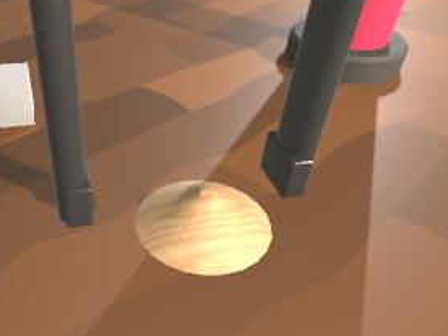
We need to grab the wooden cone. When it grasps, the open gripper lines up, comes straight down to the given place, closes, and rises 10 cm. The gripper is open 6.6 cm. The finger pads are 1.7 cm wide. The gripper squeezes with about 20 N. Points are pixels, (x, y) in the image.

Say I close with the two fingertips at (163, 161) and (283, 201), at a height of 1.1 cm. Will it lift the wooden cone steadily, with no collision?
No.
